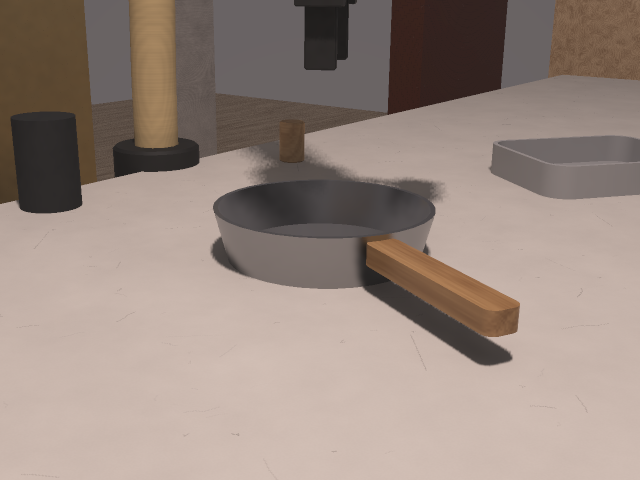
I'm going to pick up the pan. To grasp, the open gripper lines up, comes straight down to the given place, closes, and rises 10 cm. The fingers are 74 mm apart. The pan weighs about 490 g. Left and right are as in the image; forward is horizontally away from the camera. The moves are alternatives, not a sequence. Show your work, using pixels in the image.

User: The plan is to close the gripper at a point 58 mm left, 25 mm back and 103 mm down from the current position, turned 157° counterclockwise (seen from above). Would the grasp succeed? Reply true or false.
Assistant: Open fingertips: (219, 216) and (275, 194)
Their height above the table: 23 mm
Way in: a finger hits the pan at (218, 200).
Answer: false

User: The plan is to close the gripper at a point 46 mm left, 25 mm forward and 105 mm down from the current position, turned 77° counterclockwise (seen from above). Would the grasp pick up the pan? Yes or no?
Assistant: Open fingertips: (228, 187) and (311, 195)
Their height above the table: 21 mm
Way in: a finger hits the pan at (309, 181).
Answer: No

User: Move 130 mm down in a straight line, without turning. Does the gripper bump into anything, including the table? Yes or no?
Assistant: Path of the gripper's tip: (327, 64) to (324, 229)
Height above the table: 127 mm to -3 mm
After 124 mm, a finger hits the pan at (332, 236).
Answer: Yes
